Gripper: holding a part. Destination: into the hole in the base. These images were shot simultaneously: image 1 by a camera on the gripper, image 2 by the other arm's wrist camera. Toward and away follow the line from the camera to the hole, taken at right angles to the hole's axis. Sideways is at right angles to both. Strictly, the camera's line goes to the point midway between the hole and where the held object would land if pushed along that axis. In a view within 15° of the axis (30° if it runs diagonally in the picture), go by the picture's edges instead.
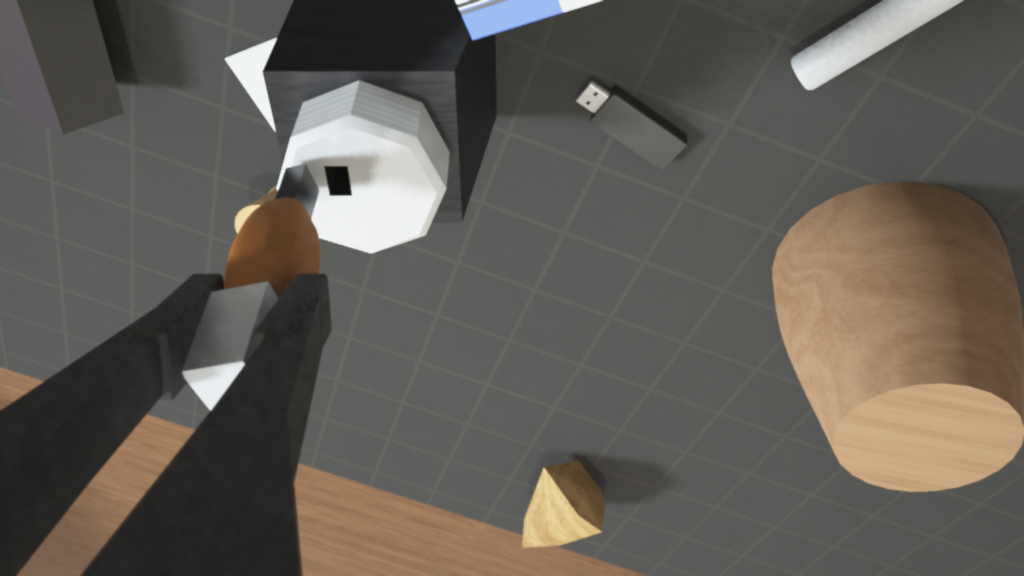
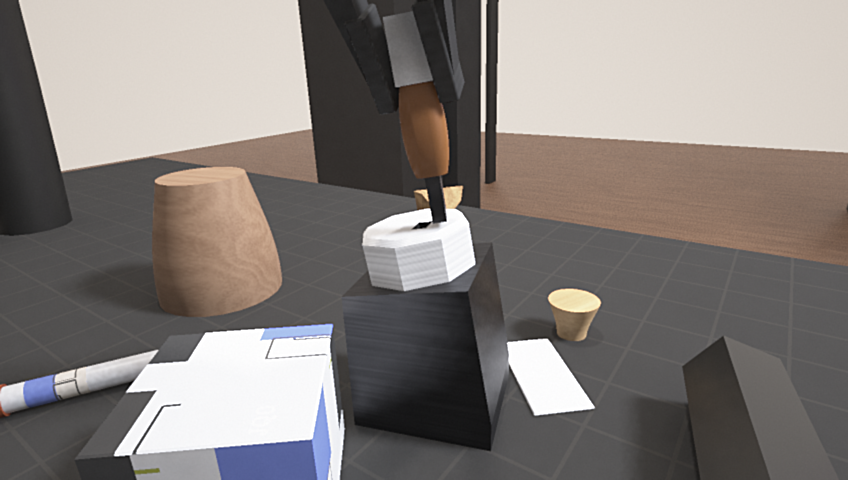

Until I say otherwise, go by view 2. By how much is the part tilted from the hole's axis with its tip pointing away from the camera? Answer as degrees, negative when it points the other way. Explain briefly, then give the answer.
If it were straight, the part would be seen about 75° from end-on
It's seen about 75° from end-on
Its back end leans 75 - 75 = 0°
=> 0
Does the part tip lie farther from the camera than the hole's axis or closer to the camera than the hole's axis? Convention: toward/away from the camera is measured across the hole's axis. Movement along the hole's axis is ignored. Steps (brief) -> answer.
View 2: tip at (440, 219), hole at (422, 225)
View 1: tip at (303, 178), hole at (338, 181)
Let g be the gap along the axis, d the offset away from view 2's camera, and s the offset to the right in view 2
s ≈ 6.3 mm
In view 2 it looks 0.6 mm out along the axis: 0.96 g + 0.27 d - 0.01 s = 0.6
In view 1 it looks -7.7 mm across the axis (right is positive): 0.63 d - 0.78 s = -7.7
Solving: g = 1.9 mm, d = -4.4 mm
=> Closer
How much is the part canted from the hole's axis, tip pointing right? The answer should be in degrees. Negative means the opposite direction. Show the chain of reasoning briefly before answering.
Tip at (440, 219)
50 mm back along its center line: (413, 61)
If it were straight, that would be at (411, 62)
The difference has a component of 1.9 px right
At about 3.32 px/mm, that's 1.9 / 3.32 = 0.6 mm
Its back end leans asin(0.6 / 50) = 1° that way, so its tip points left
=> -1
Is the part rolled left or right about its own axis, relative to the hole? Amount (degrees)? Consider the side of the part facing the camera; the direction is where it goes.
14 deg right
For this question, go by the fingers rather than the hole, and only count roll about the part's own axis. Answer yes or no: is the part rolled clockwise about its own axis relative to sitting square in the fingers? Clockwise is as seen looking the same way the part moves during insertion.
No
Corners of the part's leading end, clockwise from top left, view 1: (285, 166), (306, 162), (319, 189), (300, 193)
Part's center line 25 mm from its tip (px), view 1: (280, 252)
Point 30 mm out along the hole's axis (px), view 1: (316, 268)
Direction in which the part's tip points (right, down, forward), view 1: [0.01, -0.69, 0.72]
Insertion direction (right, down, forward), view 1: [0.00, -0.68, 0.73]
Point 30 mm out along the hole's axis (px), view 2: (405, 137)
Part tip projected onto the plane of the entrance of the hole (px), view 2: (441, 225)
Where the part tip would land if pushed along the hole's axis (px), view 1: (304, 173)
